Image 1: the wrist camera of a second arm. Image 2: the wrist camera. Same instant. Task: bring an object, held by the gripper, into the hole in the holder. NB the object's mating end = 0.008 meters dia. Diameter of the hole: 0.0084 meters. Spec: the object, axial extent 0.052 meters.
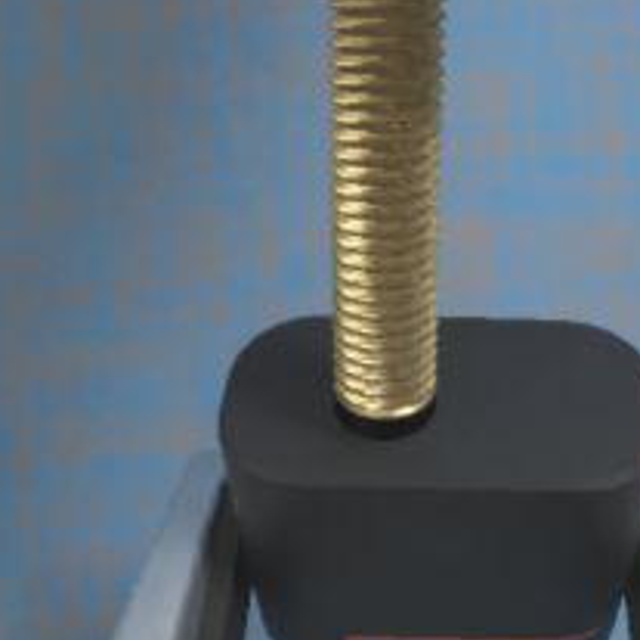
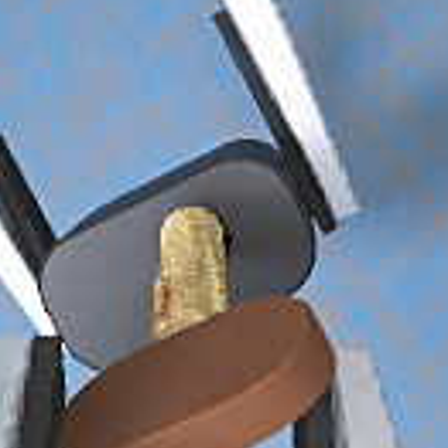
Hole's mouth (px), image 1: (385, 403)
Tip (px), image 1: (385, 393)
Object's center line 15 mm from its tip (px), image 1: (385, 214)
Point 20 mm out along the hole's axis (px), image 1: (378, 191)
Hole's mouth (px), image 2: (199, 240)
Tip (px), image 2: (192, 234)
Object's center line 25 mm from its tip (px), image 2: (190, 314)
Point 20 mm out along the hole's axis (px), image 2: (185, 271)
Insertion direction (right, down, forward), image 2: [0.09, -0.29, 0.95]
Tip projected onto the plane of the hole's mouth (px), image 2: (193, 231)
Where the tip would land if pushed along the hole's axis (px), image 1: (385, 415)

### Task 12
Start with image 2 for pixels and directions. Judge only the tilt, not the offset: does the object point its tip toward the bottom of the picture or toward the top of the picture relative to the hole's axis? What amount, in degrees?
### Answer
10° up

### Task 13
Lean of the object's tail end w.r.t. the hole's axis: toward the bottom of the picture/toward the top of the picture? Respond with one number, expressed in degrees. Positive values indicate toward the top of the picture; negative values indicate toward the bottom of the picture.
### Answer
-10

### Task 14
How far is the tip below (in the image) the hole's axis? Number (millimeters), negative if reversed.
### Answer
-1.2

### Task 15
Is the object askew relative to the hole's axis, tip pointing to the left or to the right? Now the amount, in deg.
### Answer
4° left

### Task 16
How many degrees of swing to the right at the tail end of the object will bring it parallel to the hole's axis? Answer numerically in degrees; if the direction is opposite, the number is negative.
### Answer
-4
